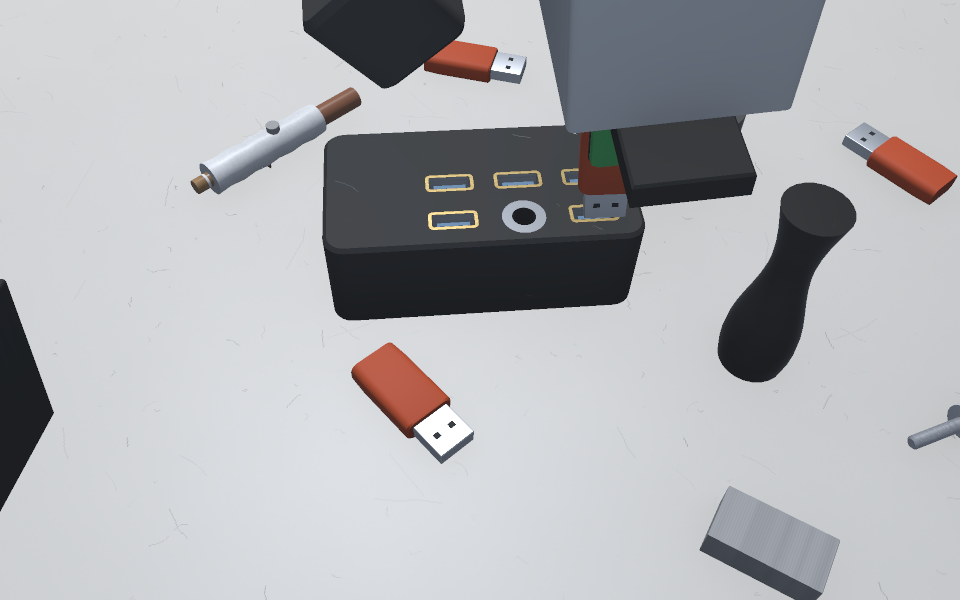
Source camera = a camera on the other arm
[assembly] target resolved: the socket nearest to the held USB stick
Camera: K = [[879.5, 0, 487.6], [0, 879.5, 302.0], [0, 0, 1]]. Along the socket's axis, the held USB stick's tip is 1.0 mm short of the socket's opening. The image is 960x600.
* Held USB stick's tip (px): (604, 212)
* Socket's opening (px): (593, 212)
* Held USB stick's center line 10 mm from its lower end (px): (606, 189)
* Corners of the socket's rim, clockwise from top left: (571, 207), (613, 205), (616, 217), (574, 219)
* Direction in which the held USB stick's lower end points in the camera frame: [0.05, 0.55, 0.83]
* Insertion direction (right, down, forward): [-0.03, 0.62, 0.79]
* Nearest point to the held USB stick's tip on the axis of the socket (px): (594, 210)
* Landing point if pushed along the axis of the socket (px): (603, 214)

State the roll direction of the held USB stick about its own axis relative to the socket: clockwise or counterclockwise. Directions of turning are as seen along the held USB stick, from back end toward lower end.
Clockwise

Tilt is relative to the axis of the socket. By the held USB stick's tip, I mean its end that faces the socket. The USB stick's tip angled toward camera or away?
away

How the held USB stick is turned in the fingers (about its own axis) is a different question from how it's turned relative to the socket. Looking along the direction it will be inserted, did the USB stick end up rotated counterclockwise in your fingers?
No

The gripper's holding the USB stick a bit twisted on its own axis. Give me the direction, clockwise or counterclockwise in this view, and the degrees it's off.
Clockwise, 5°

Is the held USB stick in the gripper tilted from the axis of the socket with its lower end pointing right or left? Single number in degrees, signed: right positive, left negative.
4
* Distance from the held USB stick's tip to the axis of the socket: 3 mm
